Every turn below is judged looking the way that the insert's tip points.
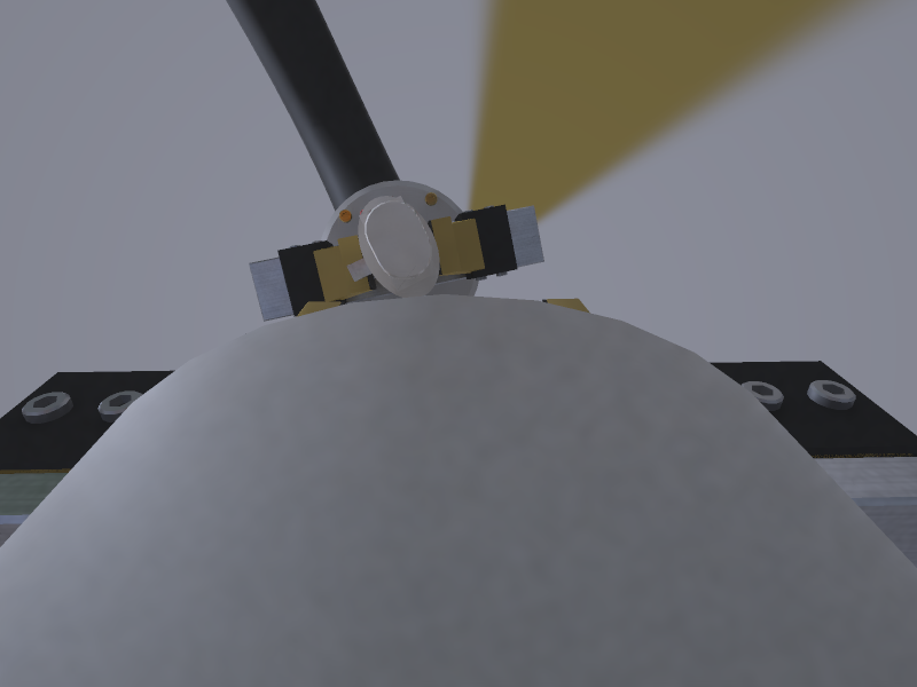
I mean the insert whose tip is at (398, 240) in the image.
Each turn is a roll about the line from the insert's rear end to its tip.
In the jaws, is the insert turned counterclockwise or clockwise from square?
Clockwise
